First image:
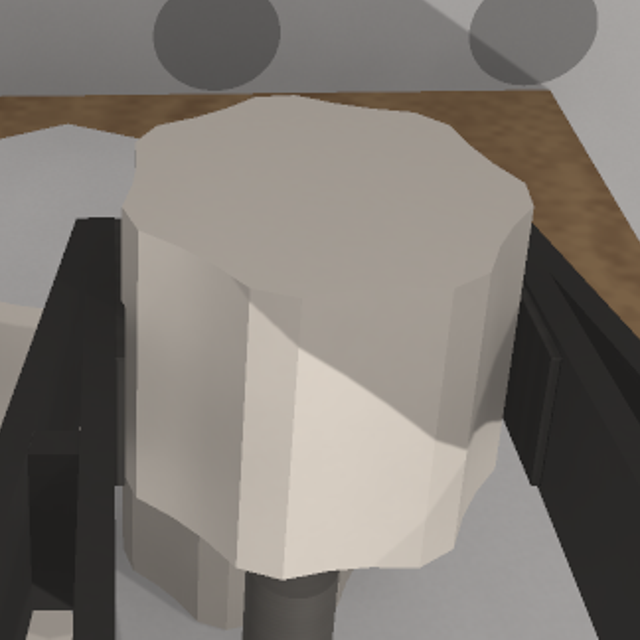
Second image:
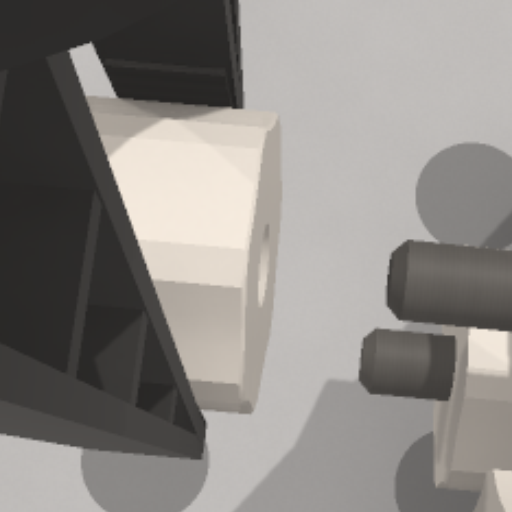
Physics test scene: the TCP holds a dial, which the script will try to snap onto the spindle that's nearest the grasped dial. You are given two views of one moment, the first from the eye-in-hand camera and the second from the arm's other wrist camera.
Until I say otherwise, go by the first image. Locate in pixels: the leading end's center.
x=302, y=442

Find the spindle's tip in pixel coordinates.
x=293, y=548

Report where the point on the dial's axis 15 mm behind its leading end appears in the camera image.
x=314, y=278

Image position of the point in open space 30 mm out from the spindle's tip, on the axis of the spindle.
x=316, y=252

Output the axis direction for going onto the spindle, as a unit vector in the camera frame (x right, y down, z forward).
[0.01, 0.88, 0.47]

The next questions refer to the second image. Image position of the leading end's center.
x=264, y=265

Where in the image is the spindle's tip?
x=389, y=278

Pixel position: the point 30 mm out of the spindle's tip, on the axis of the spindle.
x=66, y=245

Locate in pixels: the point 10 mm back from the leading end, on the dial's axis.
x=157, y=255

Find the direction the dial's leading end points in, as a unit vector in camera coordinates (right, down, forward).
[1.00, 0.09, -0.02]

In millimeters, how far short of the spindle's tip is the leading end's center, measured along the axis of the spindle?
12 mm

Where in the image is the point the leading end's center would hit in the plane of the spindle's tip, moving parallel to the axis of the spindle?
x=389, y=278

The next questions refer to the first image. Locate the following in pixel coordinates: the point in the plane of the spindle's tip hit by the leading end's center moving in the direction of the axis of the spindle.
x=294, y=548

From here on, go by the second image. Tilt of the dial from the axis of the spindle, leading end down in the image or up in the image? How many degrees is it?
0.7° up

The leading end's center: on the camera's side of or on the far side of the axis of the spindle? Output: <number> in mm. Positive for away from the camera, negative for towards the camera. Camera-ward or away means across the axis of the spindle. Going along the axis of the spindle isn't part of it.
0

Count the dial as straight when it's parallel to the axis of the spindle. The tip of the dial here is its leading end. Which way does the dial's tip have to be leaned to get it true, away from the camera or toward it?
Away
